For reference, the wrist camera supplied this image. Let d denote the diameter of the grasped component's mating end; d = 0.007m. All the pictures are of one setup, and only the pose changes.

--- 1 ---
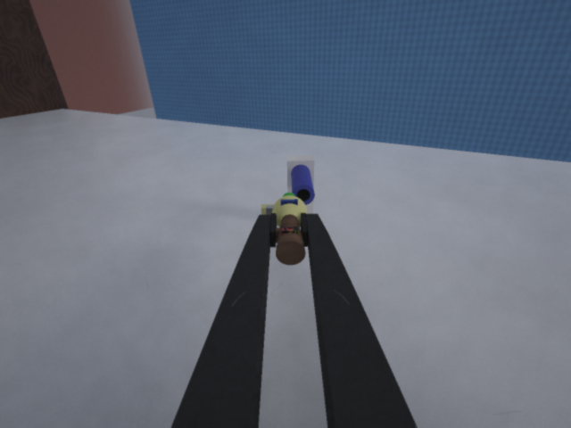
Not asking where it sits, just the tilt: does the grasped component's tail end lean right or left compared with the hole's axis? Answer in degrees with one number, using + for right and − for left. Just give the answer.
0
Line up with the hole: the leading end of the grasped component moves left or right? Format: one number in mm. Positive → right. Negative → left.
8

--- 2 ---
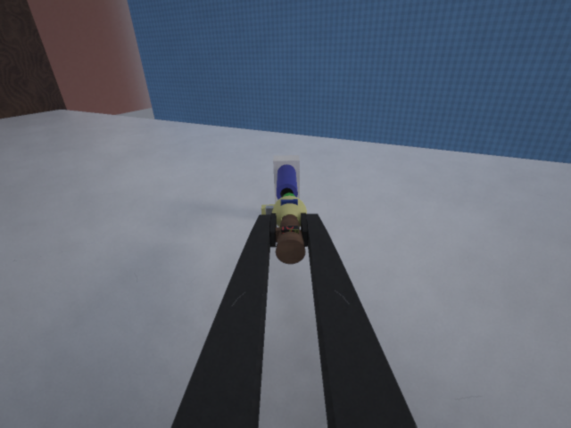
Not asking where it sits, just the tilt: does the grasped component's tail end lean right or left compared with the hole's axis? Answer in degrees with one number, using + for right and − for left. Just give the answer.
0
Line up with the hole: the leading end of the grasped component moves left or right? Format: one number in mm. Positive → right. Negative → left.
-1

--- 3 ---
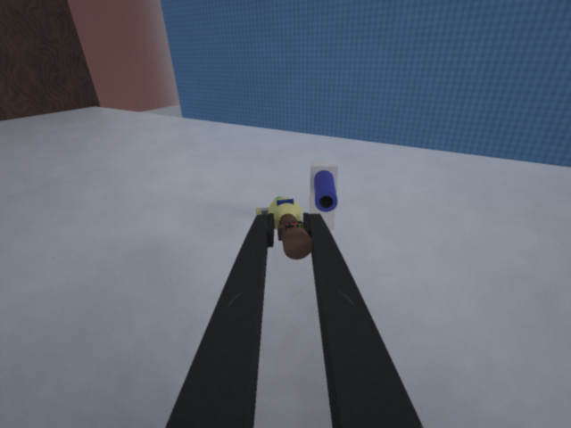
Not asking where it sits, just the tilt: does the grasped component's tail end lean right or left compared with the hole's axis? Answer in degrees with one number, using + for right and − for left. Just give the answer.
14
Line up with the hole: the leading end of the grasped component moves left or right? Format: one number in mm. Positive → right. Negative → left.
24
